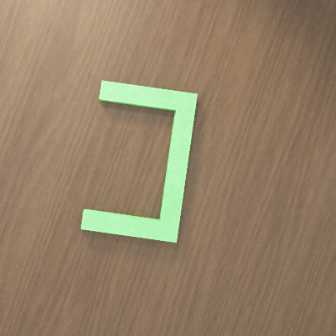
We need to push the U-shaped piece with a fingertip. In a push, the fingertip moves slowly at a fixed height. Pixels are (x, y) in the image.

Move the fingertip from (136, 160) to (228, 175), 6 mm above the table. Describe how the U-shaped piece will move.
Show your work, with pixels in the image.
In the image, it goes mostly right.
The center of mass is at (152, 163).
The push's line passes through the center of mass.
Pushing right, through the center of mass, slides it with almost no turn.
Answer: It slides along with almost no turn.
